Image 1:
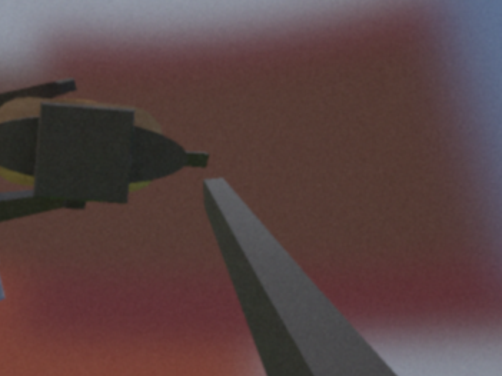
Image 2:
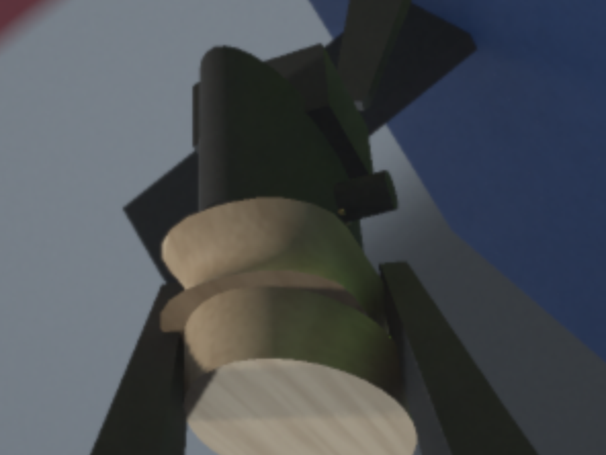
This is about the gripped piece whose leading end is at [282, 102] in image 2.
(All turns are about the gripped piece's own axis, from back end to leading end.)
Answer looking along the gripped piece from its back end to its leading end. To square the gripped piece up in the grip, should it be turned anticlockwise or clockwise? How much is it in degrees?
Clockwise, 19°
